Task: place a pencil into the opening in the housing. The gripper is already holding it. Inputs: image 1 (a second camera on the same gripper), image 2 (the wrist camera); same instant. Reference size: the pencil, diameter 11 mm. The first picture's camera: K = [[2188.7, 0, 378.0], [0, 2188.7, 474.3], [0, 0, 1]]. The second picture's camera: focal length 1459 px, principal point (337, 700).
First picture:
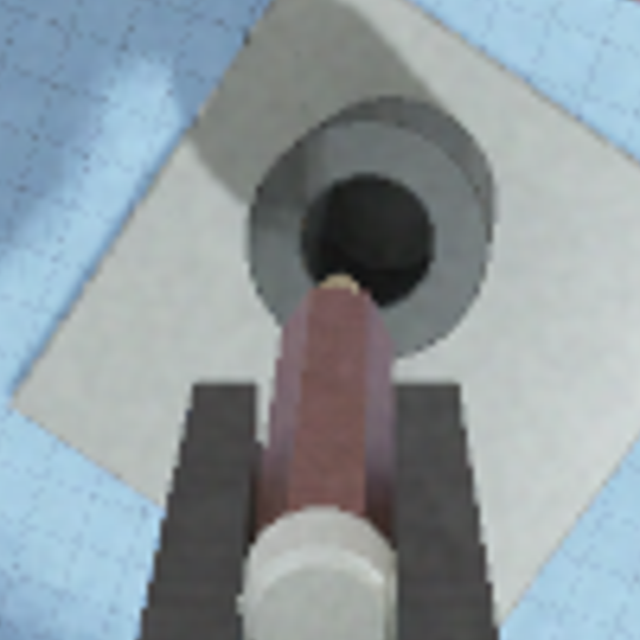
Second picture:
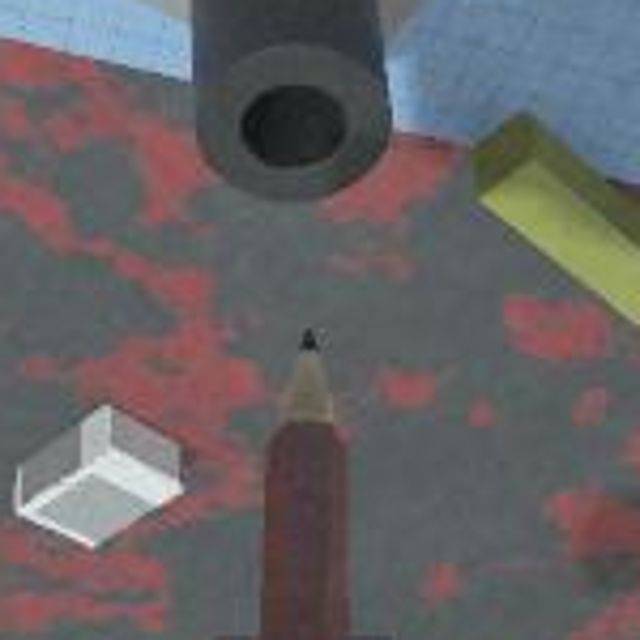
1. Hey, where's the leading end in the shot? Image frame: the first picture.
(340, 276)

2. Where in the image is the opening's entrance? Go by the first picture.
(366, 243)

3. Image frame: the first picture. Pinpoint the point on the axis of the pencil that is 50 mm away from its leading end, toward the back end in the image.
(330, 429)

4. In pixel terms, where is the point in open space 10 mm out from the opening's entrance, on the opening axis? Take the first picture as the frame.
(360, 253)

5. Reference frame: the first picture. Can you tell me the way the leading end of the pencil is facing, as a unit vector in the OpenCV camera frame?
[0.00, -0.35, 0.94]

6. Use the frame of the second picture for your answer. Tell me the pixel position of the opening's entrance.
(294, 130)

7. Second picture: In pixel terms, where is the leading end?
(309, 331)

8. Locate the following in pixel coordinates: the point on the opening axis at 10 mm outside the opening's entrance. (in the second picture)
(298, 178)

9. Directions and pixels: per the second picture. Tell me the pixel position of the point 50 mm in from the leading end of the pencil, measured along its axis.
(304, 611)

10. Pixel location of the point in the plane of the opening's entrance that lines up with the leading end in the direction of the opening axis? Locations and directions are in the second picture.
(293, 136)

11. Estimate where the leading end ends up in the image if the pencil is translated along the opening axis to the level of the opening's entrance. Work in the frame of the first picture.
(367, 233)

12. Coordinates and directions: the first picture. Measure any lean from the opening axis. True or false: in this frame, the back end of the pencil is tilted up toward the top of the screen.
False

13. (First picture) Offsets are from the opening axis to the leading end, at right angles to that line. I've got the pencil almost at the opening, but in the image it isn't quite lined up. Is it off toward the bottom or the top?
top

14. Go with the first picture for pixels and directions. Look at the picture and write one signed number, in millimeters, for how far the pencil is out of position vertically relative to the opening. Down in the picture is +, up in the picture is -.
-1.2 mm

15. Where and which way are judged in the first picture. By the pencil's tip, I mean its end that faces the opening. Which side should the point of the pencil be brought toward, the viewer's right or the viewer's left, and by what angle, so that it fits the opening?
The viewer's right, 4°

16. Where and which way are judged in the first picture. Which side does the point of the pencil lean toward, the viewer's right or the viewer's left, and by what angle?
The viewer's left, 4°

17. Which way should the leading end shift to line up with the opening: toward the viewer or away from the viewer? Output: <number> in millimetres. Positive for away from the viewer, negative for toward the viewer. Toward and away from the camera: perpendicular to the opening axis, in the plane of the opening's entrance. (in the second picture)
-1.2

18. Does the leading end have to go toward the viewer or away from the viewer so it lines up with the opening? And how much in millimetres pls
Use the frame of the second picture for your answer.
toward, 1.2 mm
